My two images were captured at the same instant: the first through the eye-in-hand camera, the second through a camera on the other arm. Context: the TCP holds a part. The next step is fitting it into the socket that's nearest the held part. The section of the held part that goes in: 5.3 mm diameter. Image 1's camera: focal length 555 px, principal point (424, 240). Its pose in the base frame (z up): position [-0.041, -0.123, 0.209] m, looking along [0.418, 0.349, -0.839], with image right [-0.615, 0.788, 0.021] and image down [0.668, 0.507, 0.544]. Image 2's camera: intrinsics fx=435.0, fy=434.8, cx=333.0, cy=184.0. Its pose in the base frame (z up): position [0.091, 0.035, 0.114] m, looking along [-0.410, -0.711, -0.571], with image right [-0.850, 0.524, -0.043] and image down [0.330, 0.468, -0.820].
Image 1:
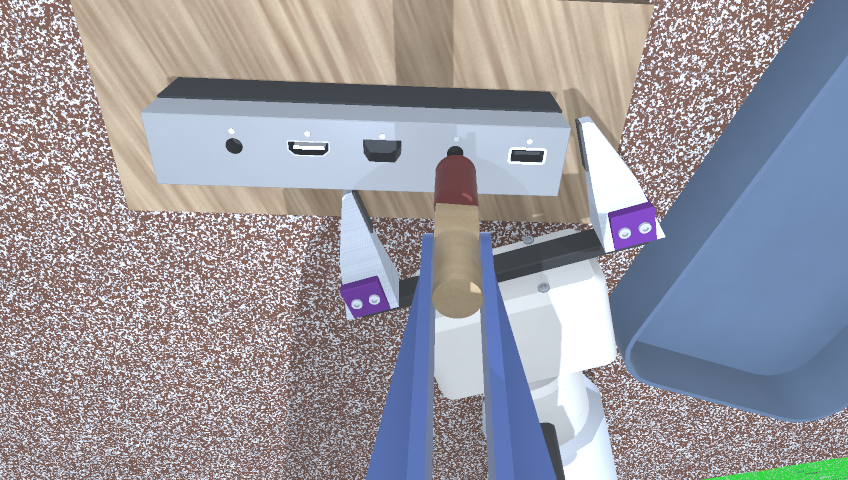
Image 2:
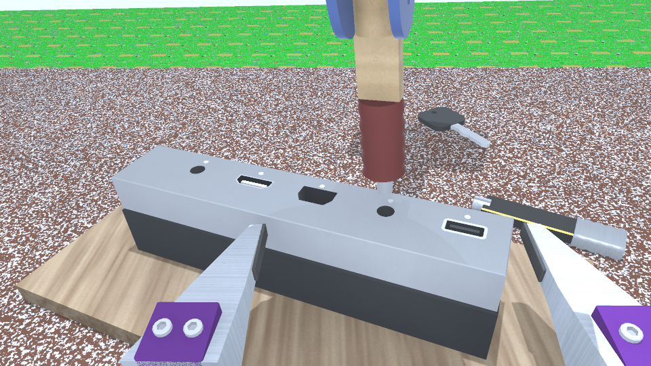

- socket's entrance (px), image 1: (455, 153)
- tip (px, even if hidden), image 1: (455, 163)
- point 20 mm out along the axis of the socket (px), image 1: (459, 177)
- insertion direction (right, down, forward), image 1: [-0.02, -0.54, 0.84]
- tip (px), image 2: (384, 191)
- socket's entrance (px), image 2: (385, 211)
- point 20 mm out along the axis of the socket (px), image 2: (387, 162)
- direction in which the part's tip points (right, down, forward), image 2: [0.10, 0.83, 0.55]
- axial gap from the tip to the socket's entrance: 8.4 mm
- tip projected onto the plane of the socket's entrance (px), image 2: (384, 210)
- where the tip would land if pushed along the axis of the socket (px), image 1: (453, 153)
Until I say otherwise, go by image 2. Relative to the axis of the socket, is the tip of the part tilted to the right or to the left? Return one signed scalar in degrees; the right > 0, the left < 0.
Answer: +3
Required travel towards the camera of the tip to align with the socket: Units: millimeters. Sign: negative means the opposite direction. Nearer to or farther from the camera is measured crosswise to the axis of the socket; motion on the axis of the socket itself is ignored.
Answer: +0.2
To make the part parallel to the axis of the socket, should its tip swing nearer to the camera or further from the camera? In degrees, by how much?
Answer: further, 1°
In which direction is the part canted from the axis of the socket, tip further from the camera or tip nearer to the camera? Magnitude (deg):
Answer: nearer, 1°
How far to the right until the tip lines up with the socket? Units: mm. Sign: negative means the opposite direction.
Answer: +0.4
